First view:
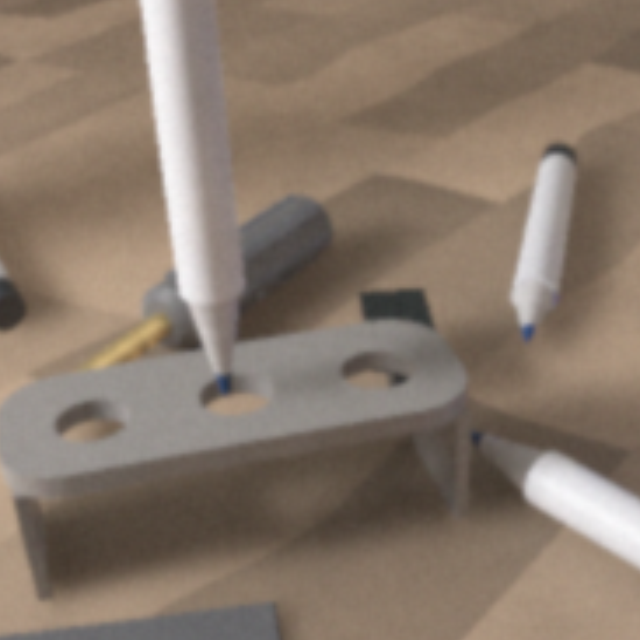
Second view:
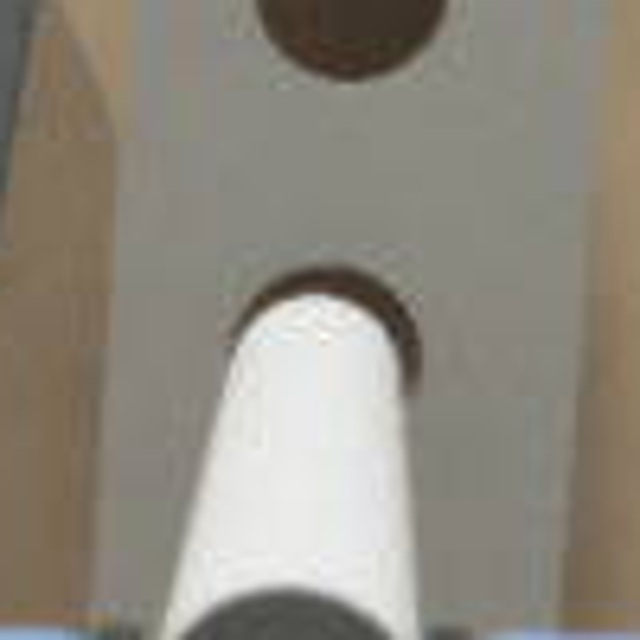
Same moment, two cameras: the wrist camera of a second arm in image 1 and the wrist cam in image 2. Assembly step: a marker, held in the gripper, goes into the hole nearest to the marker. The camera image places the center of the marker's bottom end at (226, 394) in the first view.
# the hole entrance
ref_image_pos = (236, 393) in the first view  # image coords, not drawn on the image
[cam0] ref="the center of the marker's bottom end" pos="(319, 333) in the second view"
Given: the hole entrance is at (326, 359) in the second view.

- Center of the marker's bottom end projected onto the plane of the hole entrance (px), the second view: (319, 332)
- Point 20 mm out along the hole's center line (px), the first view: (228, 311)
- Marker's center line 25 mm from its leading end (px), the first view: (212, 291)
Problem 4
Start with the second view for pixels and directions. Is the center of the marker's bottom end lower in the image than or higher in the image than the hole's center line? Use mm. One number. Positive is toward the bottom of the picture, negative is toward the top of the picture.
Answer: -2.3
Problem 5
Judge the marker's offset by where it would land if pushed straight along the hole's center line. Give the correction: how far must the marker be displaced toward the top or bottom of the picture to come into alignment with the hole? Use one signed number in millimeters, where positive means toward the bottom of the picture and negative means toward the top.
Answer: +2.3 mm
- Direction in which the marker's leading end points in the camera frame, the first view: [0.03, 0.78, 0.62]
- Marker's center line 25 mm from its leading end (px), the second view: (315, 380)
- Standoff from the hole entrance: 0.7 mm
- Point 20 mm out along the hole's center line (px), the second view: (329, 404)
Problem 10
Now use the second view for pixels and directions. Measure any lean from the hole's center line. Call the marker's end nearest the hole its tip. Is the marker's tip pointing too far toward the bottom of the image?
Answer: Yes
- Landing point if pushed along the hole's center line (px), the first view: (226, 397)
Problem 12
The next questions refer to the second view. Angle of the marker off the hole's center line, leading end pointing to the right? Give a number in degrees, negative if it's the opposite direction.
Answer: +1
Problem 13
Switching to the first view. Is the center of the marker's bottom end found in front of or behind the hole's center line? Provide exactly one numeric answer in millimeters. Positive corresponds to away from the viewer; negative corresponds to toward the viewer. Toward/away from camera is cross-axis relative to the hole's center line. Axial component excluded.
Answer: -1.1
